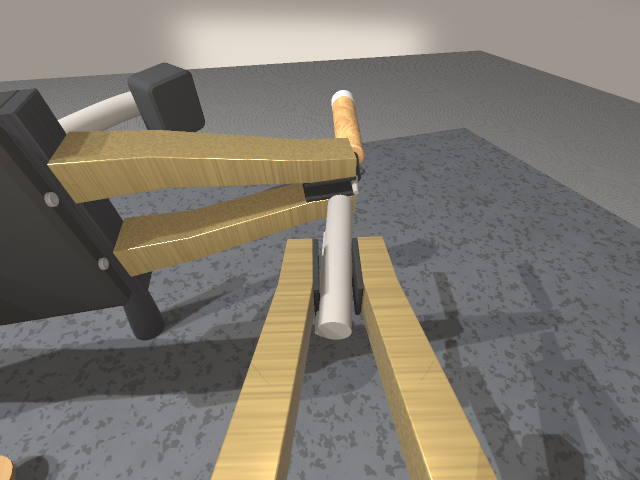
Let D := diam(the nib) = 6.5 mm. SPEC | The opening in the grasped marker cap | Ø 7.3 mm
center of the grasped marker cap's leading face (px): [340, 204]
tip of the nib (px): [356, 192]
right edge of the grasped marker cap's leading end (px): [352, 203]
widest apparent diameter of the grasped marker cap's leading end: 25 px
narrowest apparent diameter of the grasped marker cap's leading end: 19 px
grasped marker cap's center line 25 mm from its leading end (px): [338, 250]
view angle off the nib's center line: 39°
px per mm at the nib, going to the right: 2.6
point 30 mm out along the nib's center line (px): [364, 250]
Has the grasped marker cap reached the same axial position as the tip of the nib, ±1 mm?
yes
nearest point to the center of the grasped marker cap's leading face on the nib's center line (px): [356, 194]
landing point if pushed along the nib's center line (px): [340, 202]
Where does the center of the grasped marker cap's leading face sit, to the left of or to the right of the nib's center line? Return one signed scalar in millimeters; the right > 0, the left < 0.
-6.6
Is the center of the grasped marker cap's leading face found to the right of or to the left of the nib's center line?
left
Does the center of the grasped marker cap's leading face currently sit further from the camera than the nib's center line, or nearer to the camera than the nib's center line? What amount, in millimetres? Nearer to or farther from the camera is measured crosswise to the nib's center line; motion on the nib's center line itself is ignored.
3.9 mm further
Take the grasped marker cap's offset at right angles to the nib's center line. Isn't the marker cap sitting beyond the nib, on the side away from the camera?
Yes
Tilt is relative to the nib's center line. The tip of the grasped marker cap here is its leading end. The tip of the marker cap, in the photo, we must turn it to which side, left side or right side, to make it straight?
left
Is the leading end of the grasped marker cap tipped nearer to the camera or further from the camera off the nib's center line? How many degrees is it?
1° further
